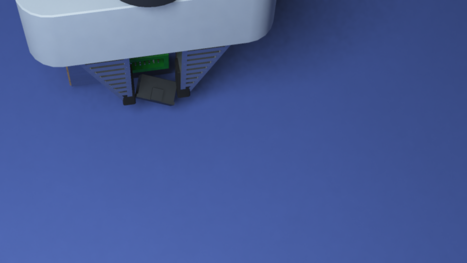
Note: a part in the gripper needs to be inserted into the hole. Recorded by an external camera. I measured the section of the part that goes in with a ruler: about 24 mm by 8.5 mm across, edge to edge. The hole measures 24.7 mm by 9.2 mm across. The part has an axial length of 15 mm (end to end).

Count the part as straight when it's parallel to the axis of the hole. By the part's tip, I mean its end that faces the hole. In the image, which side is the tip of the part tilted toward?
Right
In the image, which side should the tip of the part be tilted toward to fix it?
Left
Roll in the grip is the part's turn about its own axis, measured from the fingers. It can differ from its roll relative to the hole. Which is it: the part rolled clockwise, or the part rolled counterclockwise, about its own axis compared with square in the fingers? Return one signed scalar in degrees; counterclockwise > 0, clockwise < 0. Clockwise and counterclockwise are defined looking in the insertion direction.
-13
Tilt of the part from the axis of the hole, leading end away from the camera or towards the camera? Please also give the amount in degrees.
Towards, 24°
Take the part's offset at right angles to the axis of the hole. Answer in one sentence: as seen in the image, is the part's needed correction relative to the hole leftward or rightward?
Its needed correction is leftward.
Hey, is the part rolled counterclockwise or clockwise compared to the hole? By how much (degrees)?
Clockwise, 17°
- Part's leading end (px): (158, 78)
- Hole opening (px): (145, 64)
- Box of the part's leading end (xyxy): [139, 73, 177, 83]
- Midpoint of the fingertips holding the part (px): (155, 94)
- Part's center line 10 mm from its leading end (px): (155, 93)
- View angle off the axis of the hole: 56°
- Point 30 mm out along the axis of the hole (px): (151, 103)
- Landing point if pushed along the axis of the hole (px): (155, 63)
